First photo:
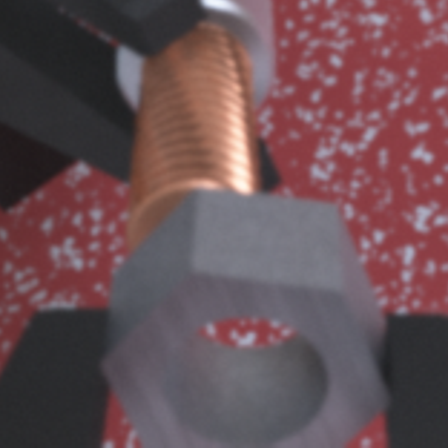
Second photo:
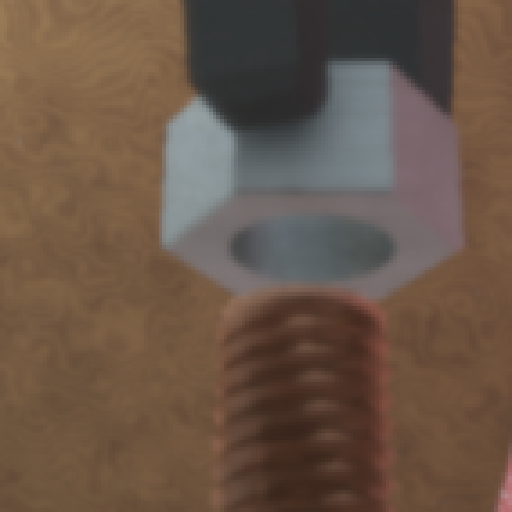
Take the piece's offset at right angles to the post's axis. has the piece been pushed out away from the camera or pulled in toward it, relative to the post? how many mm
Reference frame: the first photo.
pulled in toward the camera, 1 mm
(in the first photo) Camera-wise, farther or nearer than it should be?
Nearer
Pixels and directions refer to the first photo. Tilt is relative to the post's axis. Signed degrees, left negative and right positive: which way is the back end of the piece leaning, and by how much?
-2°
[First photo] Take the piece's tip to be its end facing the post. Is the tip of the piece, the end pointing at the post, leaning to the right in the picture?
Yes
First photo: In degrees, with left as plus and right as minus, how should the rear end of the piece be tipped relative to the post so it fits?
-2°
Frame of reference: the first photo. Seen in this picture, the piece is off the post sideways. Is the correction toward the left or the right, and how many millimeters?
Toward the left, 4 mm
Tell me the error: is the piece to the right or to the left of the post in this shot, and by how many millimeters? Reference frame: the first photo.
To the right, 4 millimeters
